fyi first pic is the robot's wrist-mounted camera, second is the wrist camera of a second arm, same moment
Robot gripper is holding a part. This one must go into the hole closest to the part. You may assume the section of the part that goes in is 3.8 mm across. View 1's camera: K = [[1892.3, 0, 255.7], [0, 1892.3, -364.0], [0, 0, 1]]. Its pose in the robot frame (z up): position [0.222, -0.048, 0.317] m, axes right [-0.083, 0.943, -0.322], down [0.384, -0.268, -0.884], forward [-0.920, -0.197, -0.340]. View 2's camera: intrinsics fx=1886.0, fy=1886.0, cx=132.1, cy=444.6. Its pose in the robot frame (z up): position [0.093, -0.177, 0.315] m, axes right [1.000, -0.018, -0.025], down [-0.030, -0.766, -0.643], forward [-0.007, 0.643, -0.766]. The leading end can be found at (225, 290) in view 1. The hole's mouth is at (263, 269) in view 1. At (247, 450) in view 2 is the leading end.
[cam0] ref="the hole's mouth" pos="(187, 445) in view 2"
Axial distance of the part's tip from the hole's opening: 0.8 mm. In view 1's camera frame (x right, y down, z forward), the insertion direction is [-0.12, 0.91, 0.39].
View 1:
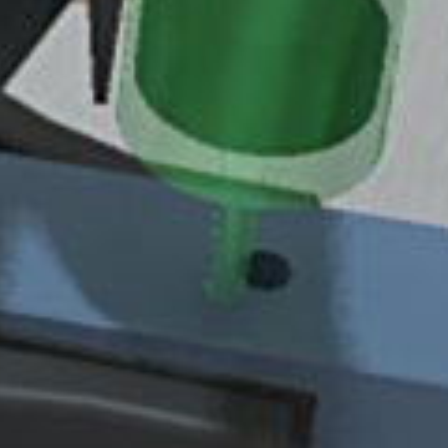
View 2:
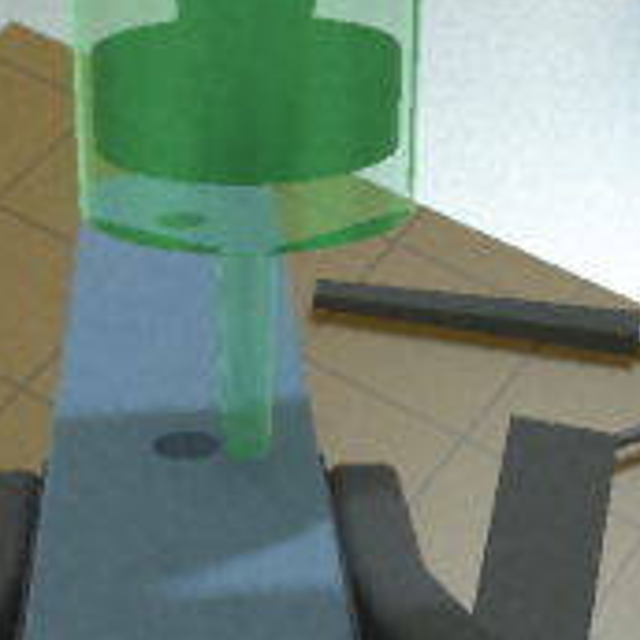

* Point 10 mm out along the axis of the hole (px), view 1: (278, 174)
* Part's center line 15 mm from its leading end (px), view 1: (246, 143)
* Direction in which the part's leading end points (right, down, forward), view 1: [-0.12, 0.91, 0.39]
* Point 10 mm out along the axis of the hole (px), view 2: (184, 309)
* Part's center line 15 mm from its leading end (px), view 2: (246, 238)
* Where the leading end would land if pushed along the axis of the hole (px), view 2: (248, 461)
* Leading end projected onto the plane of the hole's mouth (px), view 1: (224, 298)
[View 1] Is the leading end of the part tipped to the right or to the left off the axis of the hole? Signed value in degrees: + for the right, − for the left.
0
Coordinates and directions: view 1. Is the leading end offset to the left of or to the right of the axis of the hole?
Left
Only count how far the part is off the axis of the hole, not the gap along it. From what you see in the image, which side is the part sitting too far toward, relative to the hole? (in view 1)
The left
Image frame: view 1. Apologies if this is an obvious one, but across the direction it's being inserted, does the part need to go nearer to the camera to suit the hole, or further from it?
further
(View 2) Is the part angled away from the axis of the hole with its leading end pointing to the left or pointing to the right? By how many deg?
0°
